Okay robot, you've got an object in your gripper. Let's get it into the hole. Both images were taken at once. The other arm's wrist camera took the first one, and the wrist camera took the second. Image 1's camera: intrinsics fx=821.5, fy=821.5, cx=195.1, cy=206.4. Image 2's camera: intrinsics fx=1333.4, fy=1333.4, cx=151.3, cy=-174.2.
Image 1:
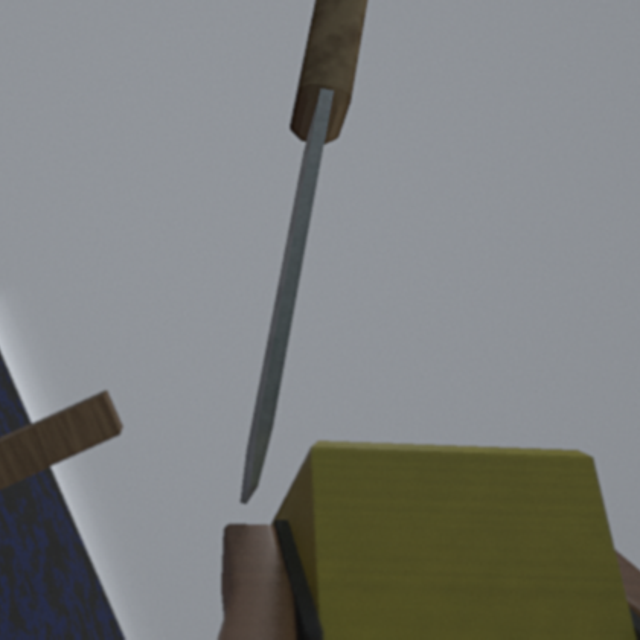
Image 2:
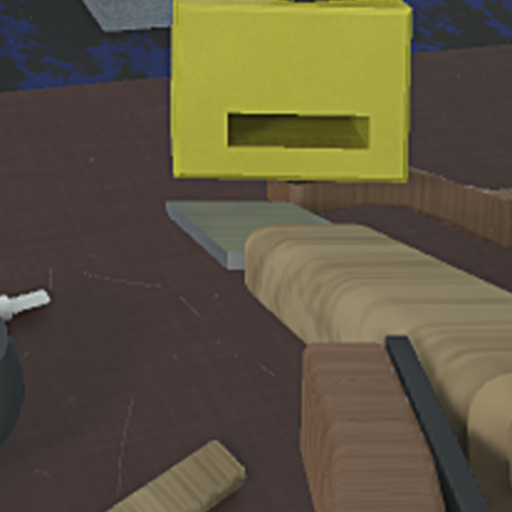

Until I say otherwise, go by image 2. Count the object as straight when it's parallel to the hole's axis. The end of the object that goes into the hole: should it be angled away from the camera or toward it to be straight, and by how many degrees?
Toward the camera, 8°
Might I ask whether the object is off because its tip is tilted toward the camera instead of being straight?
No
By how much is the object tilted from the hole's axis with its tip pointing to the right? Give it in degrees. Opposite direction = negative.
-10
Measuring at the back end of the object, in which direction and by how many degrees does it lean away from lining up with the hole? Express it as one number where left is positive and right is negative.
-10°
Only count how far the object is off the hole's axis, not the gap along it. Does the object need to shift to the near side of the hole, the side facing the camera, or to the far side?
near
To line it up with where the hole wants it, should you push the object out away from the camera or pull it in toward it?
Pull in
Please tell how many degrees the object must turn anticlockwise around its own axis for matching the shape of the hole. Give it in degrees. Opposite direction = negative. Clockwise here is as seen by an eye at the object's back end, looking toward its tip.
0
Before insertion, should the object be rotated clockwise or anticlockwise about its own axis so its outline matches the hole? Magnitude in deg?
0°
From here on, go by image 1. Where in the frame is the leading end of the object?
(248, 495)
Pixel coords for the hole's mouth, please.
(356, 485)
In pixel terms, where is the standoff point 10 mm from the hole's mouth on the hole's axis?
(350, 409)
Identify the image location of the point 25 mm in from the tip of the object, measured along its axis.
(278, 330)
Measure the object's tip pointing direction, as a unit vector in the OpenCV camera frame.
[-0.22, 0.87, -0.43]
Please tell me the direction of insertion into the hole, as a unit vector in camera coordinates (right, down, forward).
[-0.03, 0.84, -0.54]
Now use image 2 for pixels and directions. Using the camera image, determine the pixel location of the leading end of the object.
(223, 204)
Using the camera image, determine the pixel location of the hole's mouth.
(298, 131)
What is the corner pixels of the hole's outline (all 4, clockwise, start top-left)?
(228, 112), (370, 115), (369, 149), (227, 146)
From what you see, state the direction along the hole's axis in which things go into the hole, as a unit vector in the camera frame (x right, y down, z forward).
[0.00, -0.02, 1.00]
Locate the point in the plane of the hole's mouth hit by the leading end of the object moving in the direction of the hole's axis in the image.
(222, 202)
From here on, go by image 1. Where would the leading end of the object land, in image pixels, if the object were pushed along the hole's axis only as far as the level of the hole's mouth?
(248, 505)
